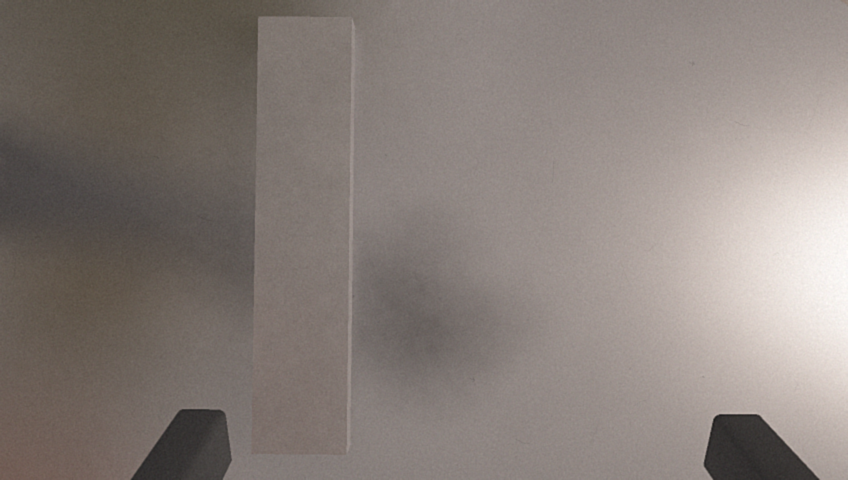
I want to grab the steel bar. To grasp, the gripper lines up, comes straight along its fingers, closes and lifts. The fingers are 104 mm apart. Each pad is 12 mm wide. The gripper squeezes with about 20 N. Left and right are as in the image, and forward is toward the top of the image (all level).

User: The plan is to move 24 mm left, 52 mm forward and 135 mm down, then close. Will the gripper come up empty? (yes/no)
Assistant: yes

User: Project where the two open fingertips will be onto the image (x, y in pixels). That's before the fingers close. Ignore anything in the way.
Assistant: (284, 226) and (504, 228)

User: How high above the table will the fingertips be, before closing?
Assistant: 7 mm

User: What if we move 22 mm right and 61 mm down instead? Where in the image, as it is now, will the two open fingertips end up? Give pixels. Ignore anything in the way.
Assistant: (364, 372) and (676, 374)

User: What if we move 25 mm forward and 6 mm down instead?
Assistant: (239, 316) and (692, 320)
